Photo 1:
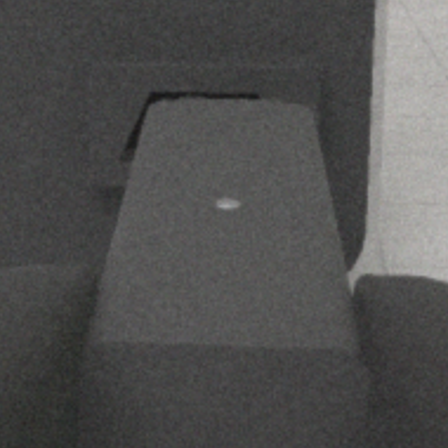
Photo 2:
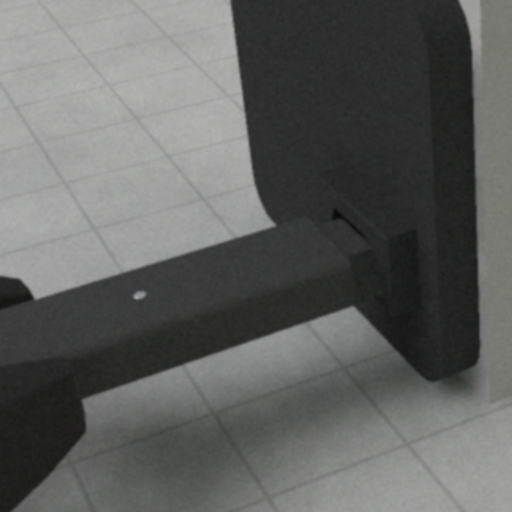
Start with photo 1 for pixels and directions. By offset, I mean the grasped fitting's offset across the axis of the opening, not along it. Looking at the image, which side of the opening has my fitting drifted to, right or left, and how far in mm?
Right, 3 mm
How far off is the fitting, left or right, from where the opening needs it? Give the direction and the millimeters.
3 mm right
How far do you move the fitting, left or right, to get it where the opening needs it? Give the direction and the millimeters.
3 mm left
